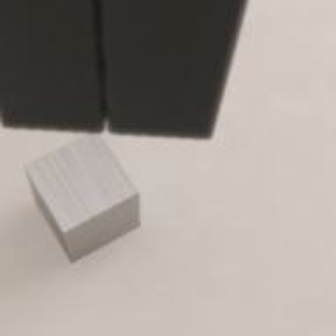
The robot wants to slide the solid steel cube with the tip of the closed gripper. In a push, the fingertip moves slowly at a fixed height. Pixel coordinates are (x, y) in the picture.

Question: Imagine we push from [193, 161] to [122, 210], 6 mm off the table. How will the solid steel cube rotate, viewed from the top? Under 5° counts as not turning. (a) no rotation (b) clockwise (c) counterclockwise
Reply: b

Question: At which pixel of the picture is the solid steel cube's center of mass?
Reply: [84, 197]

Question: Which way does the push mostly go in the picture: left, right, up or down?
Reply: left
